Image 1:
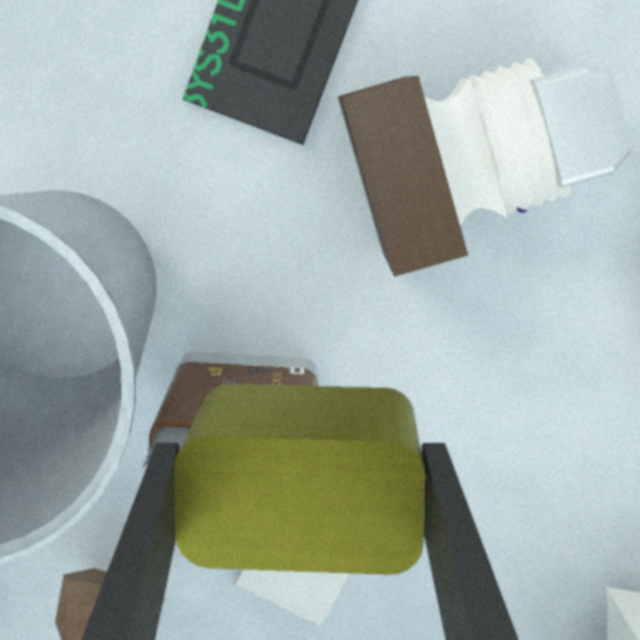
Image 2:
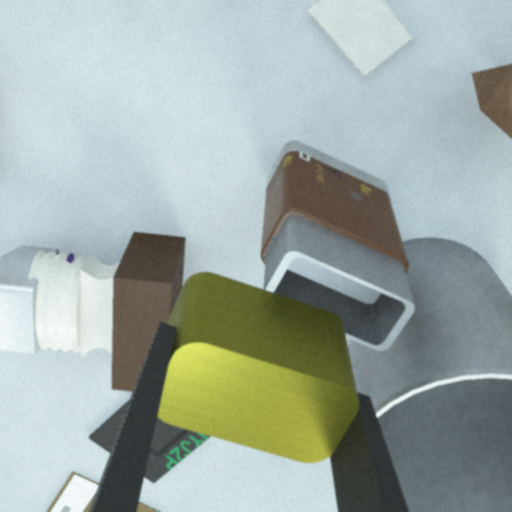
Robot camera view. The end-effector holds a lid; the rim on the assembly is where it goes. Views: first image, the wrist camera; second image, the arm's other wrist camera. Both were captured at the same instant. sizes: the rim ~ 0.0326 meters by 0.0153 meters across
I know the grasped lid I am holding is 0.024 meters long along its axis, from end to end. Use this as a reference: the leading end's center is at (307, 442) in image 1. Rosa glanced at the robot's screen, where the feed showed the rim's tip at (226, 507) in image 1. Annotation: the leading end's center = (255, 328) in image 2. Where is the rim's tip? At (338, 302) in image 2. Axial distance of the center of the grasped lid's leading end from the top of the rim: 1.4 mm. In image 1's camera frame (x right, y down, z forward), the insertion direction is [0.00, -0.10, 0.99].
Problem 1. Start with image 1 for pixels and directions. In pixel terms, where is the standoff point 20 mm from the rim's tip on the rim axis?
(215, 566)
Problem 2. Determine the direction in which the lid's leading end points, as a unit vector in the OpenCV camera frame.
[0.06, -0.11, 0.99]
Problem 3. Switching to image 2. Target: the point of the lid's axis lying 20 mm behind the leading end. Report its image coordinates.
(256, 390)
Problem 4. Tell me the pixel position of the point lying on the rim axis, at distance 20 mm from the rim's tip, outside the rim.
(344, 360)
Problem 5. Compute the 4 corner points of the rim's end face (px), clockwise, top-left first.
(289, 248), (418, 305), (385, 353), (259, 300)
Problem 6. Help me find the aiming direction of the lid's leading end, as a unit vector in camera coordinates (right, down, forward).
[-0.01, -0.40, 0.92]
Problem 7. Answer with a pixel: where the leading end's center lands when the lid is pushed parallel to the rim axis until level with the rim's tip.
(255, 324)
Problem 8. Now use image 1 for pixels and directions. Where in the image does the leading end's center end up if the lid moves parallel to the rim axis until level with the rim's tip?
(307, 439)
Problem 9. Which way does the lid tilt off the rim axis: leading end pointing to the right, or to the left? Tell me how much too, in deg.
Right, 4 degrees
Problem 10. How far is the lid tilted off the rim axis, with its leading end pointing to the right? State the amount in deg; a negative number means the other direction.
4
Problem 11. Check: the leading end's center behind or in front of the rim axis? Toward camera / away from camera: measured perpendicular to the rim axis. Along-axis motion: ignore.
In front
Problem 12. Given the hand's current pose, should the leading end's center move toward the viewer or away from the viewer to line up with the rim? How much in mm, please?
Away, 14.5 mm
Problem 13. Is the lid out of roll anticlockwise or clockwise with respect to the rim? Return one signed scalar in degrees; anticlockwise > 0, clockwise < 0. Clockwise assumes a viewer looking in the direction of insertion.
3
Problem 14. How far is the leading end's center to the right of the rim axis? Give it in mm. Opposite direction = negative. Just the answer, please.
13.8
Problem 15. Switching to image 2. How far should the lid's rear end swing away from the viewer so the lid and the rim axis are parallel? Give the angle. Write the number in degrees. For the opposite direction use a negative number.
-1
